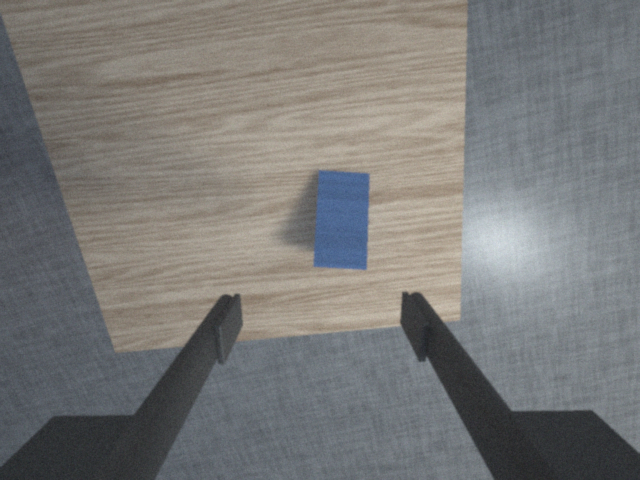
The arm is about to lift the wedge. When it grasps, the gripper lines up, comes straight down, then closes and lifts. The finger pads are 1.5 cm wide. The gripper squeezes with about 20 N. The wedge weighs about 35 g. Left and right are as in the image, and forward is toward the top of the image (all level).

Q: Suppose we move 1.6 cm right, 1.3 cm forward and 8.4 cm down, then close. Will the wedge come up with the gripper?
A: Yes.

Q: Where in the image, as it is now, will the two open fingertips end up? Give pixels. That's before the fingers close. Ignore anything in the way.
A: (294, 231) and (391, 230)

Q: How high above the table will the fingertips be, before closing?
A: 1.8 cm
